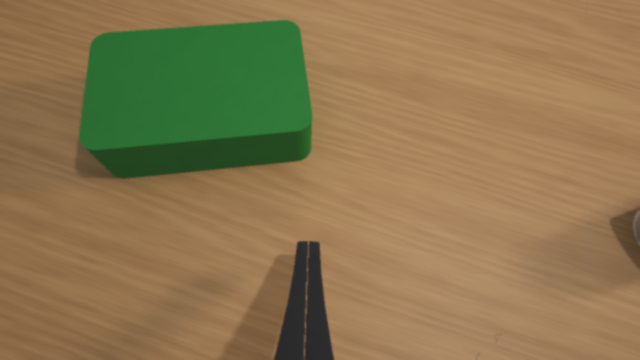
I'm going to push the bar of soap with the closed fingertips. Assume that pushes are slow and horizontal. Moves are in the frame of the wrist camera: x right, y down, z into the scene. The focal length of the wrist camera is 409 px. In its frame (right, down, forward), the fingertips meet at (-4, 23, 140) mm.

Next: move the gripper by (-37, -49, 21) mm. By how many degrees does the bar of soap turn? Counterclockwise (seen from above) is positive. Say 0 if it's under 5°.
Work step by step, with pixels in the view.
The push goes from (308, 247) to (216, 113).
In the view, it goes mostly up.
The center of mass is at (205, 98). Projected to the push's height, it's at (203, 94).
The push's line passes through the center of mass.
Pushing up, through the center of mass, slides it with almost no turn.
Answer: 0

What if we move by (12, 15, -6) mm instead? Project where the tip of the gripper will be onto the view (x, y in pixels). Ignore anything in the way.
(343, 297)

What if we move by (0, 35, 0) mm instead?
(308, 350)

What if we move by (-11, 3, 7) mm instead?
(277, 252)

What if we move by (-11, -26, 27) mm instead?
(283, 172)

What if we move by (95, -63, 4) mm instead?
(578, 67)

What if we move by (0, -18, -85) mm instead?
(290, 215)
